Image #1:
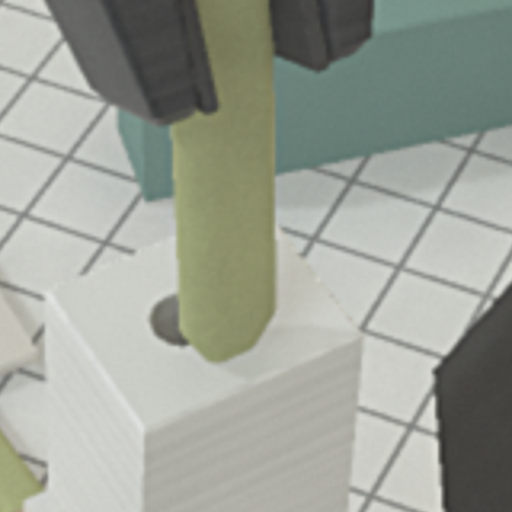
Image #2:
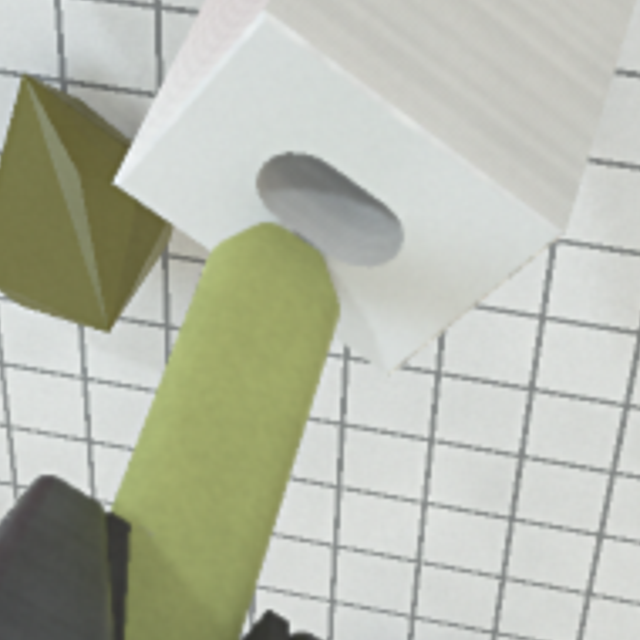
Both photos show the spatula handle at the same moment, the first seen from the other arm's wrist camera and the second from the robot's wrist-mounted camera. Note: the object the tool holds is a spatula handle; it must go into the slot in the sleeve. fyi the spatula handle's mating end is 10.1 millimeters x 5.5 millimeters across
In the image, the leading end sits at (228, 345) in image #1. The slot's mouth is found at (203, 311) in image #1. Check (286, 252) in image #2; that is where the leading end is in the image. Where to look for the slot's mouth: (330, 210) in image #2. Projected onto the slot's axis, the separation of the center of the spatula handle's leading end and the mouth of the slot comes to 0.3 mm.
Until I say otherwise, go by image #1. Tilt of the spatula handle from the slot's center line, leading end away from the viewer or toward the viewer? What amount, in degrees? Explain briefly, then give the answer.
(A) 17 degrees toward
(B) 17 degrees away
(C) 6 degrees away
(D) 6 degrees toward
If it were straight, the spatula handle would be seen about 39° from end-on
It's seen about 45° from end-on
Its rear end leans 45 - 39 = 6° away from the viewer, so its leading end points toward the viewer
Answer: D
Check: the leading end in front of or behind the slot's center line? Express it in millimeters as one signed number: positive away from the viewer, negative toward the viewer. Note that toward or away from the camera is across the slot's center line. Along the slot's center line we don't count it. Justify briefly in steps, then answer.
Image #1: leading end at (228, 345), slot at (203, 311)
Image #2: leading end at (286, 252), slot at (330, 210)
Let g be the gap along the axis, d the offset away from image #1's camera, and s the offset to the right in image #1
s ≈ 2.6 mm
In image #1 it looks -3.2 mm out along the axis: 0.64 g + 0.77 d - 0.01 s = -3.2
In image #2 it looks 3.7 mm out along the axis: 0.69 g - 0.46 d + 0.55 s = 3.7
Solving: g = 0.3 mm, d = -4.4 mm
Answer: -4.4
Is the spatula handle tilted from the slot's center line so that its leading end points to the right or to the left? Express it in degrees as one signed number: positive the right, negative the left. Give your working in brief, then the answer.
Leading end at (228, 345)
30 mm back along its center line: (223, 111)
If it were straight, that would be at (238, 134)
The difference has a component of 15.8 px to the left
At about 11.06 px/mm, that's 15.8 / 11.06 = 1.4 mm
Its rear end leans asin(1.4 / 30) = 3° that way, so its leading end points to the right
Answer: 3
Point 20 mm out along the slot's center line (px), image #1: (208, 173)
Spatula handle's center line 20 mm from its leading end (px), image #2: (219, 445)
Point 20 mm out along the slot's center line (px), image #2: (244, 421)
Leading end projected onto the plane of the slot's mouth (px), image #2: (287, 248)
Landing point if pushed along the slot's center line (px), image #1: (228, 347)
